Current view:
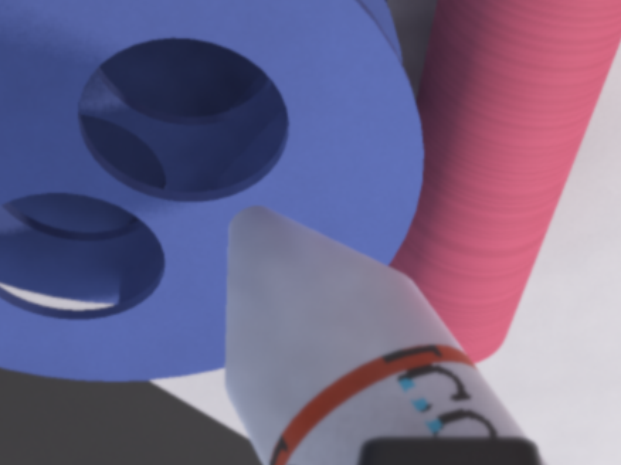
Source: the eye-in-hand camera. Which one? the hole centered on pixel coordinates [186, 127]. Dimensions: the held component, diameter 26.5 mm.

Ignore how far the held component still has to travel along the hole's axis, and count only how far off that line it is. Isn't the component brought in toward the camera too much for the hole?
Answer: No
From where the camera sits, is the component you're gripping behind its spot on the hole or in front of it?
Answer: Behind
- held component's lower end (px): [251, 224]
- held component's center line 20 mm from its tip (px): [314, 325]
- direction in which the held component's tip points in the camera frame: [-0.51, -0.68, 0.52]
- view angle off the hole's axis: 37.5°
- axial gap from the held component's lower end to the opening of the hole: 10.6 mm
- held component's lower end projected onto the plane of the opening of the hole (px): [247, 173]
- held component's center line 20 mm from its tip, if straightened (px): [259, 336]
